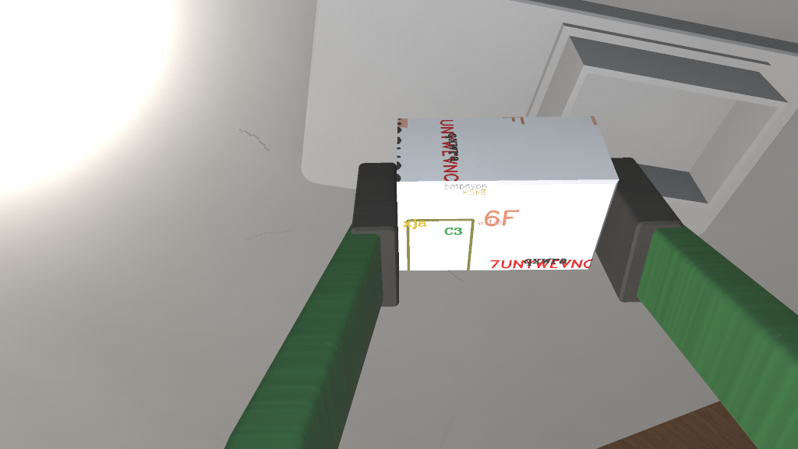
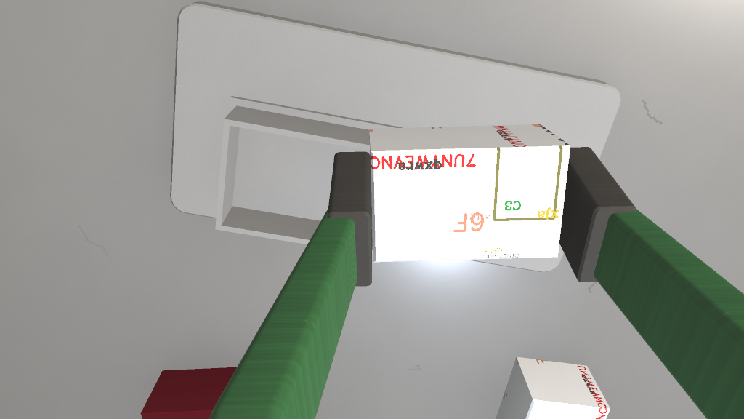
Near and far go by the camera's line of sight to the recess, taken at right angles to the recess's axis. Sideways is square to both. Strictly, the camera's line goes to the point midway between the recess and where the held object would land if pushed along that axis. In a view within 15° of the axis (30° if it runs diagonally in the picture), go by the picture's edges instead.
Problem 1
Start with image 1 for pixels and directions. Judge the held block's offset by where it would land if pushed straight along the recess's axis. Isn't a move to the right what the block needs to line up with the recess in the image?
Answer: Yes
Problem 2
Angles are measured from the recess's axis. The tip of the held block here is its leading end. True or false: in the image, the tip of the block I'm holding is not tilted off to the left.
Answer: True
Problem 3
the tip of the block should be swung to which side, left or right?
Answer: left
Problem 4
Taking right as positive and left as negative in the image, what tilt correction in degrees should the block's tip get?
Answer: -2°
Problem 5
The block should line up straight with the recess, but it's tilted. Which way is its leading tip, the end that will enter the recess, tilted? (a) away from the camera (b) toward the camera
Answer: b
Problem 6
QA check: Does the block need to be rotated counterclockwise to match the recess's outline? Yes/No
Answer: No
